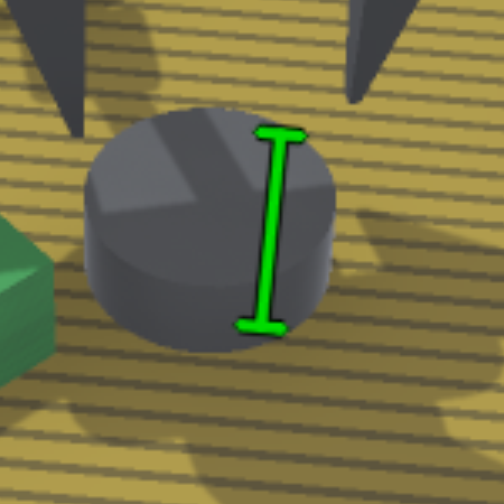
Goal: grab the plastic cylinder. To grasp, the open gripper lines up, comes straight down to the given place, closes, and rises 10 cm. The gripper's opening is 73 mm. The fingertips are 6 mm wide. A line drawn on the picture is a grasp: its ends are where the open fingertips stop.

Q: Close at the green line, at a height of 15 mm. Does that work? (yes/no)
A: yes
